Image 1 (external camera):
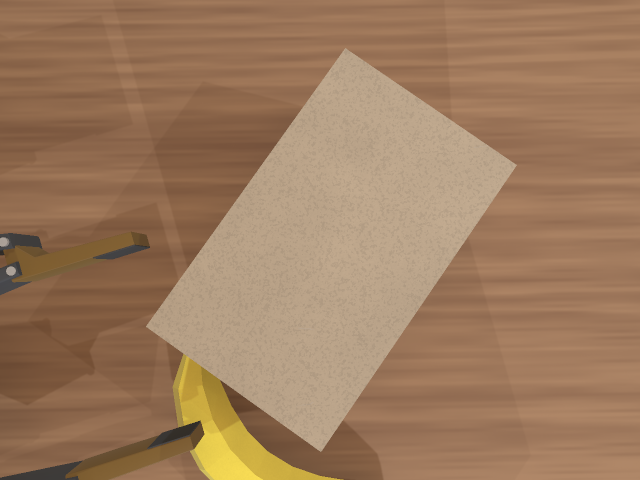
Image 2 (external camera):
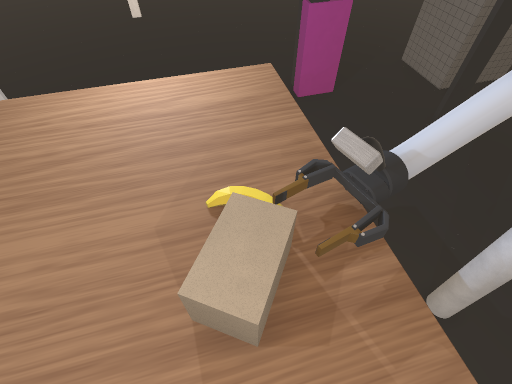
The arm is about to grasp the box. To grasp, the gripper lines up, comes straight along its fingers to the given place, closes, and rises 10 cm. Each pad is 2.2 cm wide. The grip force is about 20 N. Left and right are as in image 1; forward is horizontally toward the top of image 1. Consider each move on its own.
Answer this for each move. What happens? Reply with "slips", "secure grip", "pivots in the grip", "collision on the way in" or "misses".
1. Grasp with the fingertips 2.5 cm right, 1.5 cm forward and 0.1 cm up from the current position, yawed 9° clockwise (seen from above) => slips
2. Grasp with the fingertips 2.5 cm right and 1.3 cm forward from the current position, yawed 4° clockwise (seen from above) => slips
